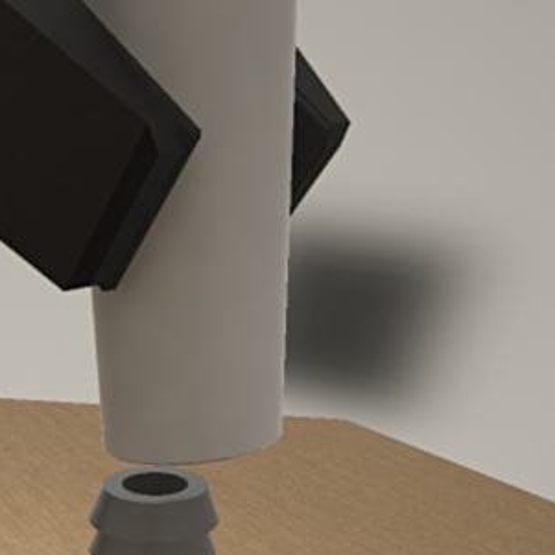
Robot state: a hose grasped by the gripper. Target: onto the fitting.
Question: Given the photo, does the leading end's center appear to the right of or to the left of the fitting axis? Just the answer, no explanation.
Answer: Right
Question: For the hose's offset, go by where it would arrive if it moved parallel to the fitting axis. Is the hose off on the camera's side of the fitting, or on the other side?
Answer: the camera's side
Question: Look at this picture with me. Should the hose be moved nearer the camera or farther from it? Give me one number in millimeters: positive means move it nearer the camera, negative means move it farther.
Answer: -3 mm
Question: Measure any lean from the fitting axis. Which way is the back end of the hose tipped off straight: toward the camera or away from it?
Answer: The back end is tipped away from the camera.
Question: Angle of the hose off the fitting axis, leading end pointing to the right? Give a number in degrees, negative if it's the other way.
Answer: 5
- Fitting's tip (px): (154, 483)
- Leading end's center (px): (190, 440)
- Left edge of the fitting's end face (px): (103, 482)
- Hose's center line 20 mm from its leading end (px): (185, 230)
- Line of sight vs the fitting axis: 70°
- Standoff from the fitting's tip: 6 mm
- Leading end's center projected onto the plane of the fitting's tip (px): (186, 493)
